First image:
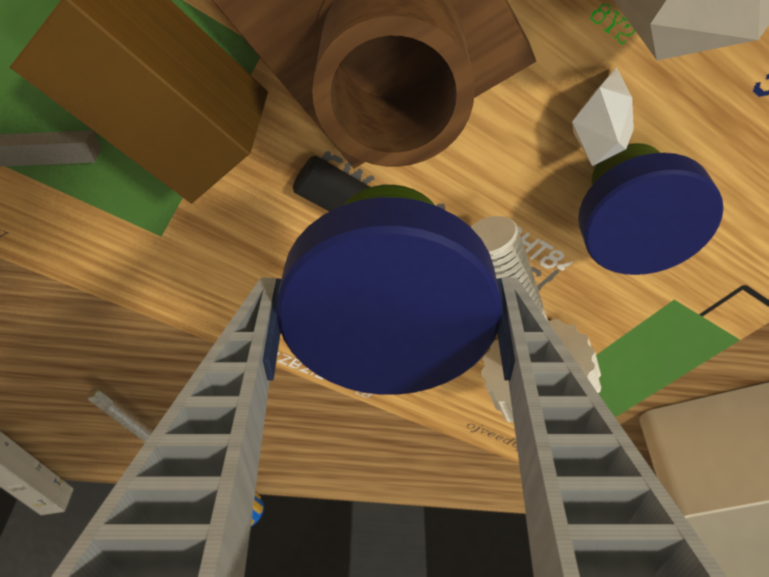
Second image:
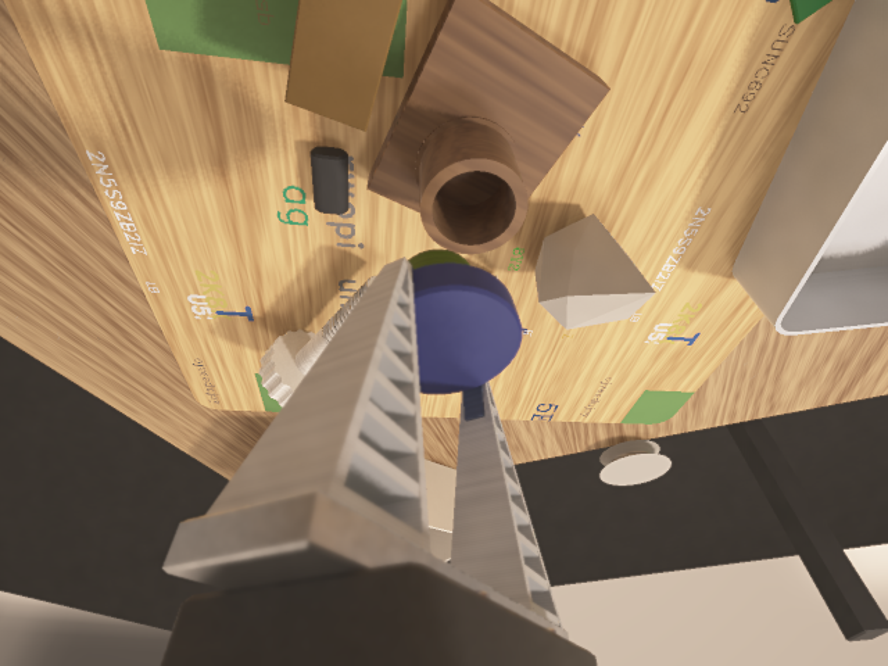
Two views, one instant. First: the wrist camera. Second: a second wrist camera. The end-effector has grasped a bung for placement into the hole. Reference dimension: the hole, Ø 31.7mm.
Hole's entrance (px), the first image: [393, 98]
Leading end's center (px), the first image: [389, 232]
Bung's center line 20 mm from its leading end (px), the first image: [389, 286]
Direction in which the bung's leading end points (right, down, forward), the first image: [0.00, -0.63, 0.77]
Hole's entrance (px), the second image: [473, 210]
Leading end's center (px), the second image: [435, 281]
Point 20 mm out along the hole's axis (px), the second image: [479, 241]
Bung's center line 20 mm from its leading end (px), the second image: [442, 321]
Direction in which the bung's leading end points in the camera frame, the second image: [-0.11, -0.68, 0.73]
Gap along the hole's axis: 32.5 mm
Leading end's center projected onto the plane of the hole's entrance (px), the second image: [433, 227]
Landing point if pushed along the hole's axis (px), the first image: [389, 156]
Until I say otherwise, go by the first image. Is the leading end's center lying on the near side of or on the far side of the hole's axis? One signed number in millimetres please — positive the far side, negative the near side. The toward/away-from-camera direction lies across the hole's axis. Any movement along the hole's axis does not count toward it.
16.9
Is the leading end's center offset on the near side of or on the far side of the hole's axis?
Far side
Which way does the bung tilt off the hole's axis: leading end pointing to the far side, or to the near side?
Far side
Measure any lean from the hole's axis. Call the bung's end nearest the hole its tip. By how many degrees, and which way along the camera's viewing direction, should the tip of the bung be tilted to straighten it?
5° toward the camera
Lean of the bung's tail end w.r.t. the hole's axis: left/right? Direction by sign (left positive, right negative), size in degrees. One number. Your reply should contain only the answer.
0
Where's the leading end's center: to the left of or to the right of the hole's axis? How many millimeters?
1.1 mm left
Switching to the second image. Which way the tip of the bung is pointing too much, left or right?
It points too much to the left.
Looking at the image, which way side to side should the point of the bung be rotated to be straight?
Right
